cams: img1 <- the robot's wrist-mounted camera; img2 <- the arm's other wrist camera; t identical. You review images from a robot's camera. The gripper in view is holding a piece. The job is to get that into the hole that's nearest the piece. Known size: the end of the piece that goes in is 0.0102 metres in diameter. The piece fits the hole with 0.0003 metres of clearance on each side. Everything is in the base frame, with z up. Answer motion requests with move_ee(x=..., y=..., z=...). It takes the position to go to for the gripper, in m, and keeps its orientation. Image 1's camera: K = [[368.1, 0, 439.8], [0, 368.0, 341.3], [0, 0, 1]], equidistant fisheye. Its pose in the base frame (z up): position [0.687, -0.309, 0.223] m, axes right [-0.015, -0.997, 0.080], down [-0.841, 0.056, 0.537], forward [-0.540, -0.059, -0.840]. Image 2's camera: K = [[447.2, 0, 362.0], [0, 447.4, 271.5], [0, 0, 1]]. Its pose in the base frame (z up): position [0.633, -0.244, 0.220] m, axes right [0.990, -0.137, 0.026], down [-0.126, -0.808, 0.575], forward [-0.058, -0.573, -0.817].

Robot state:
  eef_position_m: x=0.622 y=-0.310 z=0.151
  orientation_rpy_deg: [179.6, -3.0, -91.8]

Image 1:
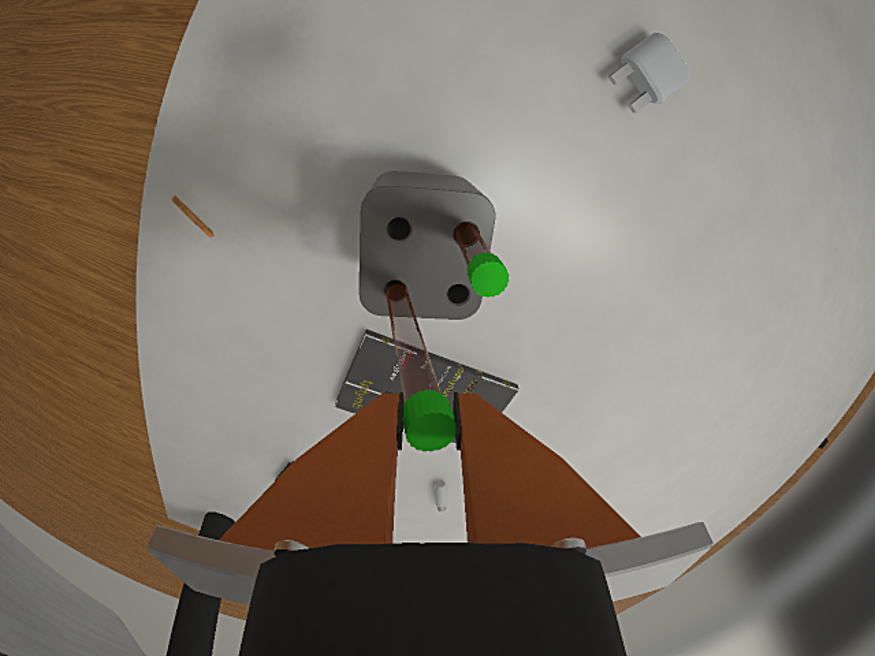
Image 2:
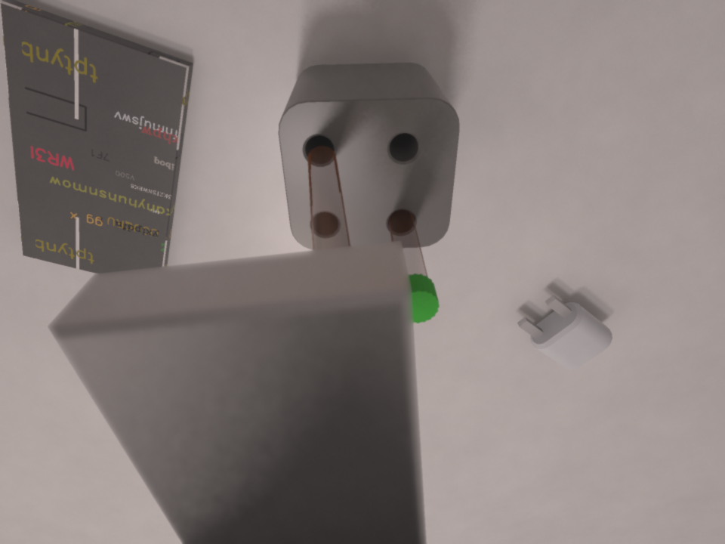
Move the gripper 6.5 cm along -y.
move_ee(x=0.622, y=-0.375, z=0.151)
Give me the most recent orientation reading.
[179.6, -3.0, -91.8]
